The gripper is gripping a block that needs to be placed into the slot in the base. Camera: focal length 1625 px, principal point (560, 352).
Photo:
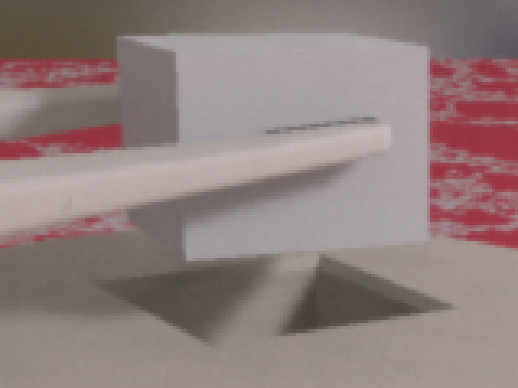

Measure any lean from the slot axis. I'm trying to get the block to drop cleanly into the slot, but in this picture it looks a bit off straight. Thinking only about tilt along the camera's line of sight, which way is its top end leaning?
Away from the camera

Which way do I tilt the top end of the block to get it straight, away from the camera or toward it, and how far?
Toward the camera, 2 degrees

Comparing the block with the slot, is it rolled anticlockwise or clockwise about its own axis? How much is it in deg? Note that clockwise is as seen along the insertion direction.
clockwise, 12°

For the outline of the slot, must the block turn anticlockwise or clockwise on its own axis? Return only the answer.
anticlockwise

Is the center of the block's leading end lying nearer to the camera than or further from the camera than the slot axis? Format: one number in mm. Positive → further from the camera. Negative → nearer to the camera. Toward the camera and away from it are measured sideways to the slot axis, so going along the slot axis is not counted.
-0.6

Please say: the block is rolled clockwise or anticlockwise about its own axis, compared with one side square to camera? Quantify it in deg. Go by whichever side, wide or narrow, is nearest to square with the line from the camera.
anticlockwise, 17°

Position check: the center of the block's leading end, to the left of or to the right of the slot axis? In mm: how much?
right, 0.2 mm

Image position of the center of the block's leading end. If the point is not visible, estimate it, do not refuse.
(273, 230)

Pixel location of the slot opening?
(272, 295)

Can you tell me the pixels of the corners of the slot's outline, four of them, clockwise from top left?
(106, 283), (316, 257), (441, 306), (218, 341)

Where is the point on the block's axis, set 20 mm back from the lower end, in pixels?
(269, 110)

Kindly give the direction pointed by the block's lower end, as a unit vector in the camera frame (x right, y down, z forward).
[-0.01, 0.97, 0.25]

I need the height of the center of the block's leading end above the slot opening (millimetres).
11.4 mm

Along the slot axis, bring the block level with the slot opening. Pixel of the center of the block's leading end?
(273, 296)
